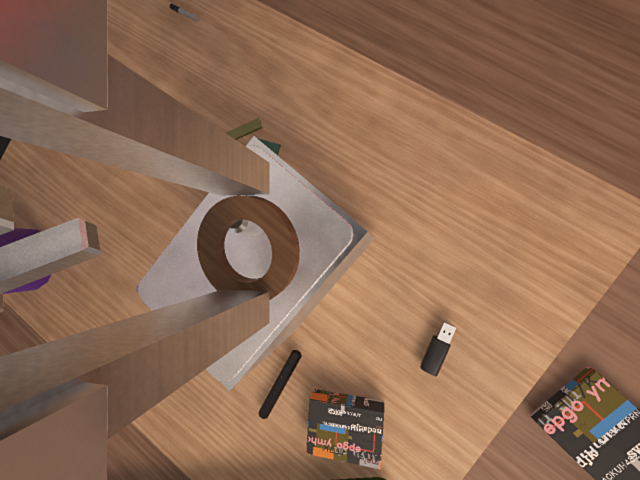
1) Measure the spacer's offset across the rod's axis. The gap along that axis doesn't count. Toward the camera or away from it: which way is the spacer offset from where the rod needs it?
Toward

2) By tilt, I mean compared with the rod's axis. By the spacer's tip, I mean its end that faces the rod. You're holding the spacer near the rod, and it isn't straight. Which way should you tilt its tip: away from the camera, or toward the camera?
away

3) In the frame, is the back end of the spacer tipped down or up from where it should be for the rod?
down

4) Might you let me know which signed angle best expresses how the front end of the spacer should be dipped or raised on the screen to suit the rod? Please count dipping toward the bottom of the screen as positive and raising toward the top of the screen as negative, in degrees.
+11°

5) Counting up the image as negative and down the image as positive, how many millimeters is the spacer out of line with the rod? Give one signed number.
+10 mm
